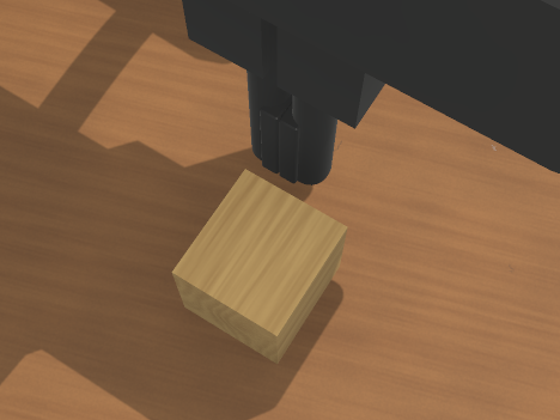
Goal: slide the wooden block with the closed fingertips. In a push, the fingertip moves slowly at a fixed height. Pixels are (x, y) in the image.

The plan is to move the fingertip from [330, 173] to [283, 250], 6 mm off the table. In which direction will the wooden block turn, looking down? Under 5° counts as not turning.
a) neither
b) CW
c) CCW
a
